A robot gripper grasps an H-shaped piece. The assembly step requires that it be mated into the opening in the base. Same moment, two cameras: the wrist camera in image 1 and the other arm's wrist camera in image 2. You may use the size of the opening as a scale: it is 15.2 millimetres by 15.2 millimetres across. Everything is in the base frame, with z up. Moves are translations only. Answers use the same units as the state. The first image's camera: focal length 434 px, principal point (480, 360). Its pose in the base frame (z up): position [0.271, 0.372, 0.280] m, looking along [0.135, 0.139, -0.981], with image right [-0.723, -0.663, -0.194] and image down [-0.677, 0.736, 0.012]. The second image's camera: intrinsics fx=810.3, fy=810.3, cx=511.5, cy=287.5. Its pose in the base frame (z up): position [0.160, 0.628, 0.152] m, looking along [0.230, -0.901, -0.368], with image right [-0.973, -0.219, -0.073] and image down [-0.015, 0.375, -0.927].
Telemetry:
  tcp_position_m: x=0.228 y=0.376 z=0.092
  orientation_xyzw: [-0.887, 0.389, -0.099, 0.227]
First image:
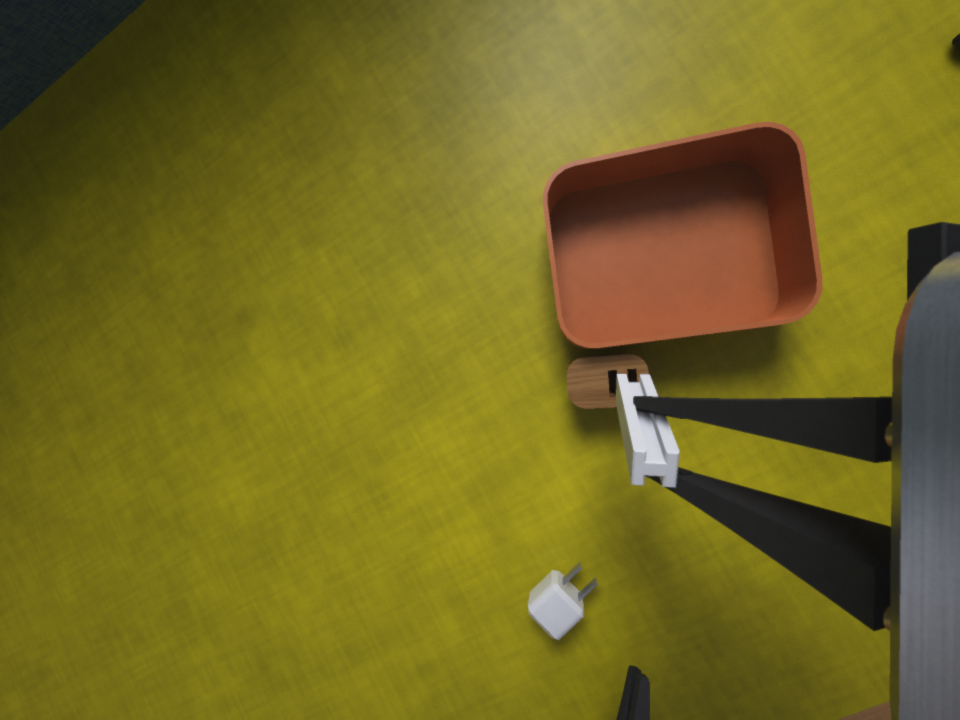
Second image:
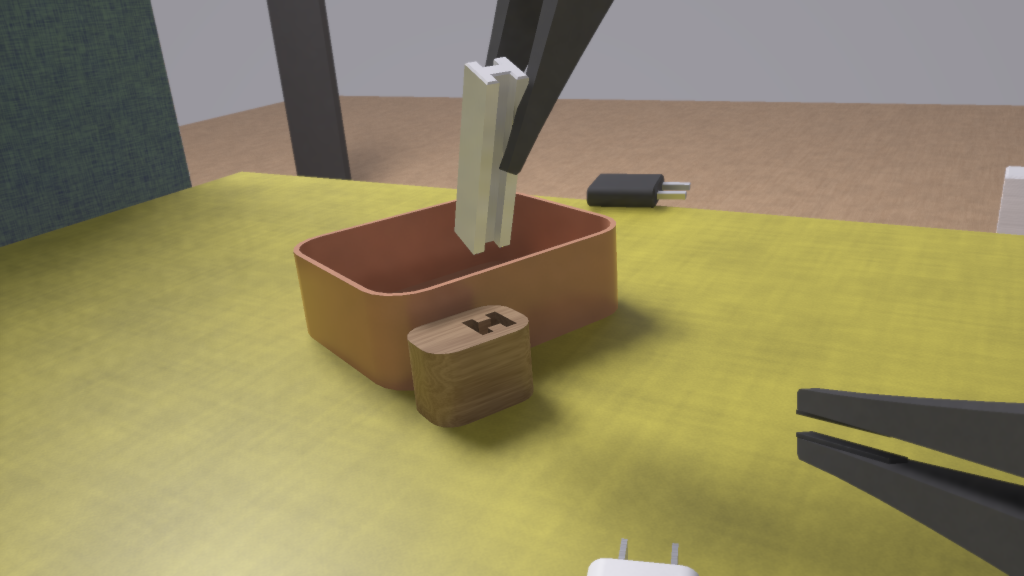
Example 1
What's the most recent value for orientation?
[-0.887, 0.389, -0.099, 0.227]
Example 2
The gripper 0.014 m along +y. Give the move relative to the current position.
x=0.000 y=0.014 z=0.000
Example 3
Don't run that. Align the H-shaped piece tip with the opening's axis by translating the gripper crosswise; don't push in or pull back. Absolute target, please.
x=0.228 y=0.376 z=0.092
